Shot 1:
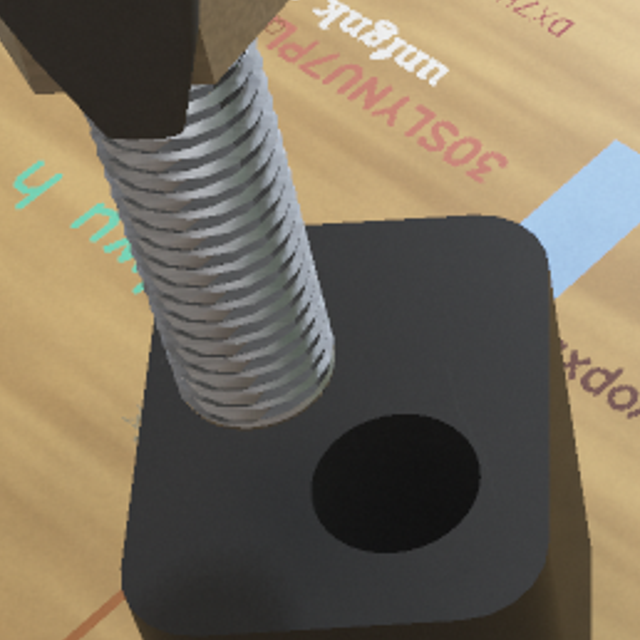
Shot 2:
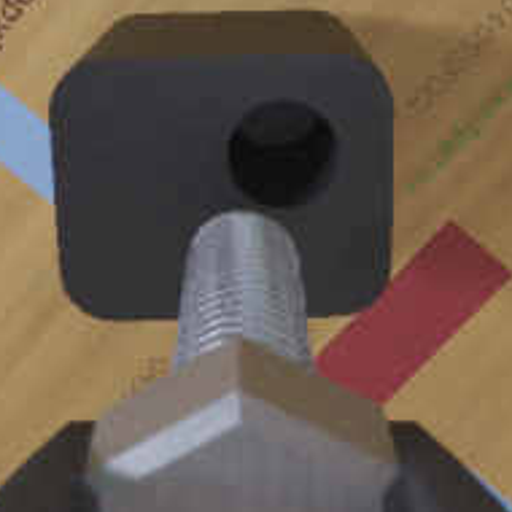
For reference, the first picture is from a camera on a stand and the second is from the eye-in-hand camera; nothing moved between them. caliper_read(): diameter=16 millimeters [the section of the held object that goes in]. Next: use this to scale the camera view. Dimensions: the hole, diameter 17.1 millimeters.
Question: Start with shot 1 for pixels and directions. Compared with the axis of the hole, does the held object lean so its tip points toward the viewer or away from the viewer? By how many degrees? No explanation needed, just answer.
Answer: 0.0 deg

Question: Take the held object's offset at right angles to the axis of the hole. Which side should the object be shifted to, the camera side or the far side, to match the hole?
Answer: The camera side, 9.4 mm.

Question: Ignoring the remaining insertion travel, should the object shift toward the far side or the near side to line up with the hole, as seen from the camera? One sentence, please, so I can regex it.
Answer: It should shift toward the near side.

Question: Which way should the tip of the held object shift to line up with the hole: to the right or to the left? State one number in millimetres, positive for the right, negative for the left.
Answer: +10.1

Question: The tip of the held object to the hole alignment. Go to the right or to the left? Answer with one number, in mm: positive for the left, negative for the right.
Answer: -10.1
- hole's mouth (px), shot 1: [395, 482]
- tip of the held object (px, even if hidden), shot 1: [258, 369]
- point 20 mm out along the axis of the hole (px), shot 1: [365, 360]
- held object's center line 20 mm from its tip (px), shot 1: [218, 238]
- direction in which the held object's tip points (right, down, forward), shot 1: [0.03, 0.65, 0.76]
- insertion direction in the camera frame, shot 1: [0.03, 0.65, 0.76]
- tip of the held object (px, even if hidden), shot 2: [242, 260]
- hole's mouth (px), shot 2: [283, 155]
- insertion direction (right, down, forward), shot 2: [0.00, -0.22, 0.98]
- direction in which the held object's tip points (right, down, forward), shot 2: [0.00, -0.22, 0.98]
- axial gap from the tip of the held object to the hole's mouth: 11.4 mm
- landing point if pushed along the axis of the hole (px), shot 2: [242, 232]
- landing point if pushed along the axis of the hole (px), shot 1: [278, 437]

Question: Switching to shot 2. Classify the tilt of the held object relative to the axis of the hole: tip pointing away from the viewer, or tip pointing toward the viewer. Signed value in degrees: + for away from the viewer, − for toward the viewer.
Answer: 0.0
